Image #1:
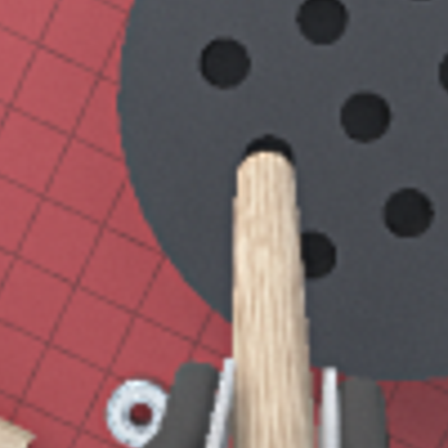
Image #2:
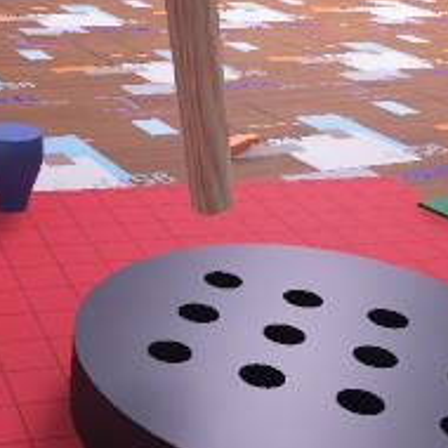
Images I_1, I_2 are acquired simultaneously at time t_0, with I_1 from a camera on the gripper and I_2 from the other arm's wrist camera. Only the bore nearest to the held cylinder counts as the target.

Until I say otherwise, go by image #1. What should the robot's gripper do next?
Tilt the held cylinder's tail end 2.1° left and 20.7° up in the image, pivoting on its tip. Move the held cylinder 1 mm up in the image. Then push it straight in.
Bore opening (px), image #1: [268, 160]
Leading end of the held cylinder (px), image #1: [265, 178]
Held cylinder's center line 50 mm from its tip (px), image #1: [270, 336]
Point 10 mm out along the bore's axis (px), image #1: [267, 164]
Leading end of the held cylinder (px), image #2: [212, 201]
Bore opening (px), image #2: [198, 313]
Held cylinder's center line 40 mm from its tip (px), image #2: [196, 51]
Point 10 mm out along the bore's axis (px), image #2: [203, 278]
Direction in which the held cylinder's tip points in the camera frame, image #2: [0.18, 0.69, 0.70]
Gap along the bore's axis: 31 mm
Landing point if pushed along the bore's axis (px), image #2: [197, 313]
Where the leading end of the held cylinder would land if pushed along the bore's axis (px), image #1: [269, 163]
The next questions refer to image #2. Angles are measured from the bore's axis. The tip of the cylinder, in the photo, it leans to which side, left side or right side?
right
